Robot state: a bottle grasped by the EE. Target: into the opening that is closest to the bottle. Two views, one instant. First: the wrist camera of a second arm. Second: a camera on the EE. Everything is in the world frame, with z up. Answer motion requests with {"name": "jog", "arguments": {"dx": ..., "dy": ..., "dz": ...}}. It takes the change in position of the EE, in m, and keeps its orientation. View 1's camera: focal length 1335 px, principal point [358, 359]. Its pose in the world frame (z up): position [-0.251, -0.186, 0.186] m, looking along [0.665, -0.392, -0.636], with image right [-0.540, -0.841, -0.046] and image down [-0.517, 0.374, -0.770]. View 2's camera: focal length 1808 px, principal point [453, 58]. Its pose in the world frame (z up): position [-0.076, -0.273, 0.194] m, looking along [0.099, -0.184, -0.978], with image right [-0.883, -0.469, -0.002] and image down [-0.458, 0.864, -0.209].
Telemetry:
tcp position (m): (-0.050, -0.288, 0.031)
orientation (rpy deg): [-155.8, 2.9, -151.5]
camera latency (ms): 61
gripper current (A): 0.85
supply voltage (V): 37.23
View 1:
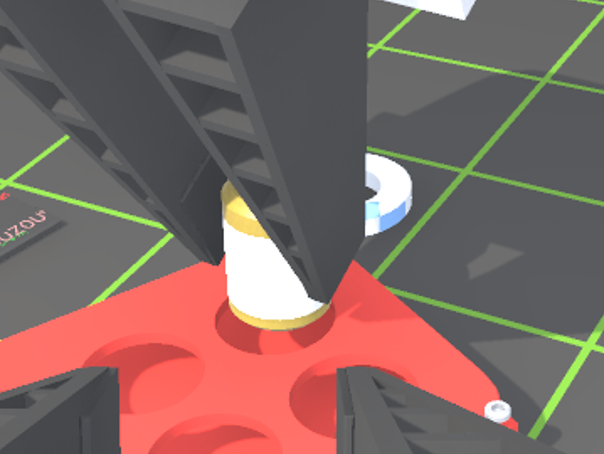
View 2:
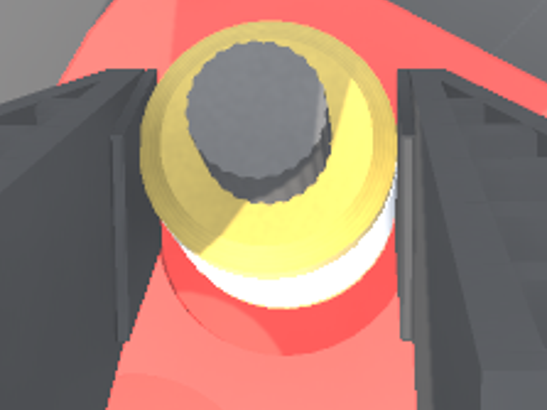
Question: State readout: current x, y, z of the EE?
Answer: (-0.050, -0.288, 0.031)
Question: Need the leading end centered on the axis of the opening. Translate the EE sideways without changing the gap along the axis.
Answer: {"name": "jog", "arguments": {"dx": -0.001, "dy": 0.002, "dz": 0.000}}
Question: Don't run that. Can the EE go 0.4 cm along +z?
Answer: {"name": "jog", "arguments": {"dx": 0.000, "dy": 0.000, "dz": 0.004}}
